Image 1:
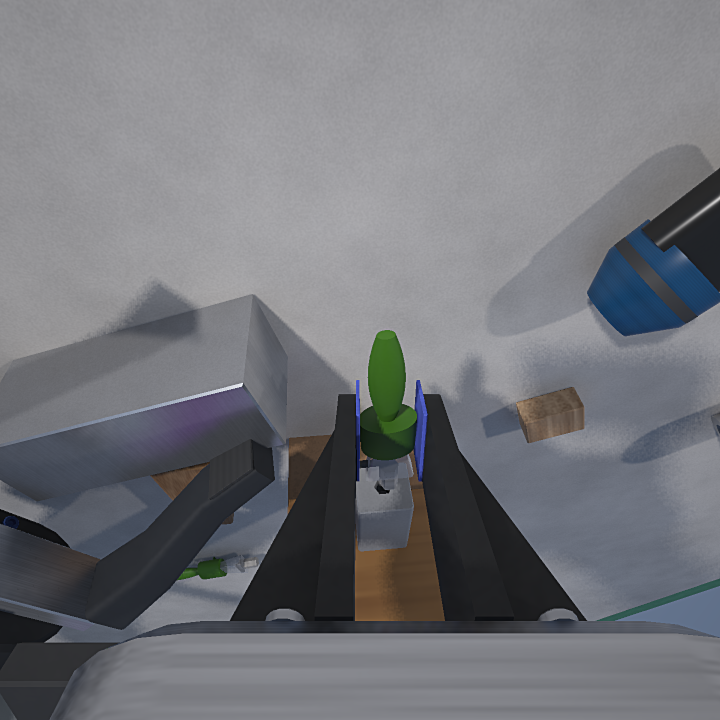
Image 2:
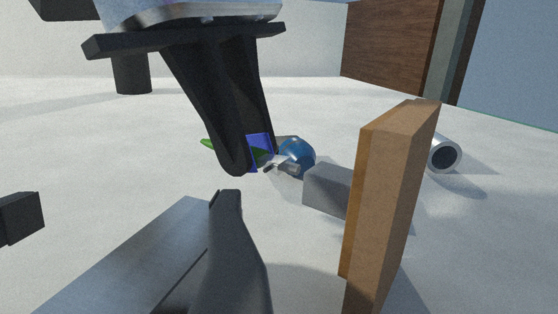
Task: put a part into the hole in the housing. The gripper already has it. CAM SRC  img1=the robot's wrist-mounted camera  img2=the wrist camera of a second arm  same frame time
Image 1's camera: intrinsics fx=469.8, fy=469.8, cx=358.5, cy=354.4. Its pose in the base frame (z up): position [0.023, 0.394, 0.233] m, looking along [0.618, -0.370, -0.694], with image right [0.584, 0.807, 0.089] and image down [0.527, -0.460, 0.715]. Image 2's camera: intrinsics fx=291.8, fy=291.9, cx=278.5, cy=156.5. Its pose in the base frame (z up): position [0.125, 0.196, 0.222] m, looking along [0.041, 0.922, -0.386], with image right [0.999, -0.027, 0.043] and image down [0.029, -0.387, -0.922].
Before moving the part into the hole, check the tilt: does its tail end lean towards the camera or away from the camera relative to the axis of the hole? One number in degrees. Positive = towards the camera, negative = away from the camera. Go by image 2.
3
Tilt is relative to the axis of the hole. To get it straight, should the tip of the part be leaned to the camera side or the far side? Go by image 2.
Lean it 3° to the camera side.
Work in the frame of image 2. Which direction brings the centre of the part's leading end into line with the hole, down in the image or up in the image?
Down
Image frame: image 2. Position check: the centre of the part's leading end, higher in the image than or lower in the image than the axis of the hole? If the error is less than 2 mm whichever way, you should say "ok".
Higher
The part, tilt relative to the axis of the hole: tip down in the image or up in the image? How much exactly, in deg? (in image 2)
Up, 1 degree
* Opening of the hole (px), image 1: (383, 486)
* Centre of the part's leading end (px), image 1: (388, 482)
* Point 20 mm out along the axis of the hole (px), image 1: (385, 453)
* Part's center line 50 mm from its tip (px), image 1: (386, 381)
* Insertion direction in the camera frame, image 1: [0.00, 0.70, 0.72]
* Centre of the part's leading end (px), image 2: (298, 170)
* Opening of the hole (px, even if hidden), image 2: (311, 181)
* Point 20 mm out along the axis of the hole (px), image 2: (277, 170)
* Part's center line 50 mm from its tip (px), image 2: (222, 146)
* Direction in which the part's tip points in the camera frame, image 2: [0.86, 0.25, -0.45]
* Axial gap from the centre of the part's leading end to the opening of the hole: 8.4 mm
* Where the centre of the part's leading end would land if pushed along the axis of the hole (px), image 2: (313, 174)
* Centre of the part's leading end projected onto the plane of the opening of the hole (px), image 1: (387, 495)
